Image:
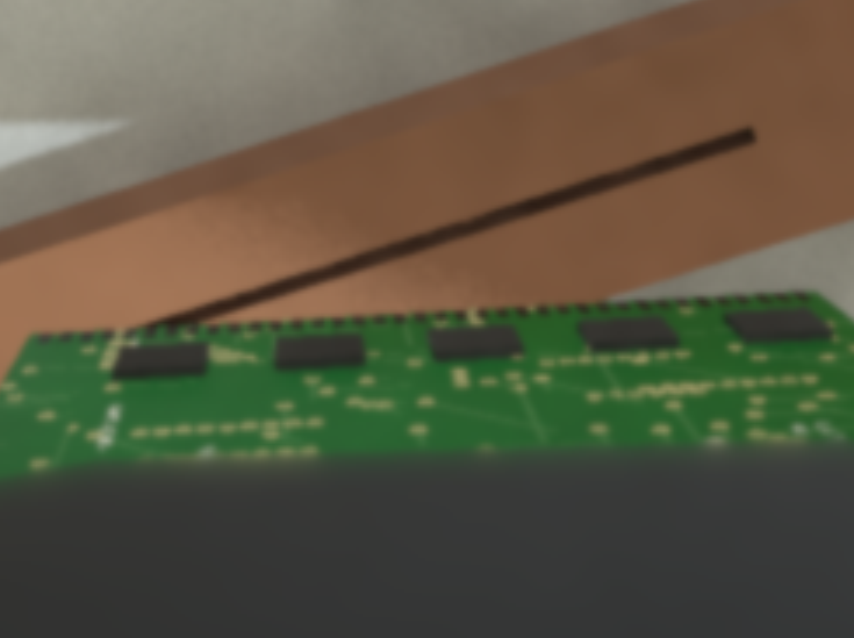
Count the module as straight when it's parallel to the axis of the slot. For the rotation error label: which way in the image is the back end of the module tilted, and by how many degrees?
Right, 5°

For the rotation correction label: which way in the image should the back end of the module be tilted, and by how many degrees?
Left, 5°

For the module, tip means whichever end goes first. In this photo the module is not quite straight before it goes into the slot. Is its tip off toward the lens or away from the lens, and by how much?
Away from the lens, 4°

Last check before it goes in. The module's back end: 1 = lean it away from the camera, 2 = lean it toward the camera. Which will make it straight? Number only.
1

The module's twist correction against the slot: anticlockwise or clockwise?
The twist correction is anticlockwise.

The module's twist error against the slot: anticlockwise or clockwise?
The twist error is clockwise.

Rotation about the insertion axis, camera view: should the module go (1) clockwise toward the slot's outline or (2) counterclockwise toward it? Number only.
2
